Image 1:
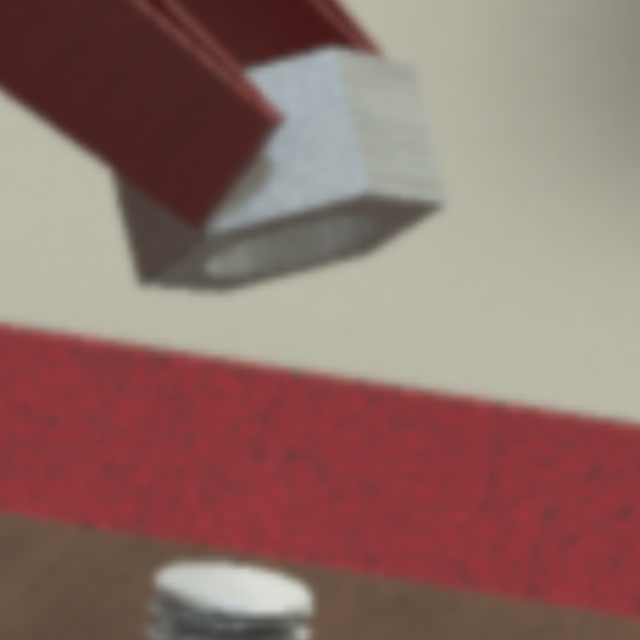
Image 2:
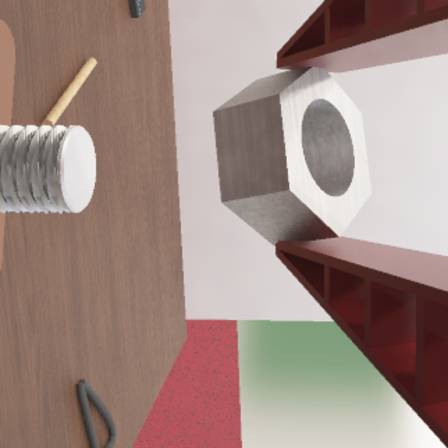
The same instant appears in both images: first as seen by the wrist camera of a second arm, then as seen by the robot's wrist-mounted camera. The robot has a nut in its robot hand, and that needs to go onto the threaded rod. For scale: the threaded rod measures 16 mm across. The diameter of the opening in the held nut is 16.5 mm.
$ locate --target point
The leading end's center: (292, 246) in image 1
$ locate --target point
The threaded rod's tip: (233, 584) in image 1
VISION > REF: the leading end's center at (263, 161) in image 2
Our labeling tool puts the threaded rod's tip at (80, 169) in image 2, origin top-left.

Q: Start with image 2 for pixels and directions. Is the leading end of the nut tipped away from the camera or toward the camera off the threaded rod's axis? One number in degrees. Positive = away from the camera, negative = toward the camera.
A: 29

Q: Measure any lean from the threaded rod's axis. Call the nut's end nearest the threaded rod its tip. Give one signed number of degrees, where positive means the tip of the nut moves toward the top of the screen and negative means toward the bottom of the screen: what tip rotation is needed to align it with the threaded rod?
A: 10
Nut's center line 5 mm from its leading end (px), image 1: (279, 195)
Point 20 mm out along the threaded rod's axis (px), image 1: (261, 379)
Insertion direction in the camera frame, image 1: [-0.11, 0.92, 0.36]
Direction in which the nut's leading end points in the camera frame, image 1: [0.23, 0.97, -0.02]
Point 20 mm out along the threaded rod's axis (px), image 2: (192, 169)
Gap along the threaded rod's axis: 32.4 mm
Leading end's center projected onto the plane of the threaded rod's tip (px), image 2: (82, 160)
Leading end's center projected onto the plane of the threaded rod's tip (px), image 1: (246, 583)

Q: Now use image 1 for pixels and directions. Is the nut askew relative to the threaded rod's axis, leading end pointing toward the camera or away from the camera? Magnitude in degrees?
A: 22 degrees toward

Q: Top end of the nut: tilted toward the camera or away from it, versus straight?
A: Away
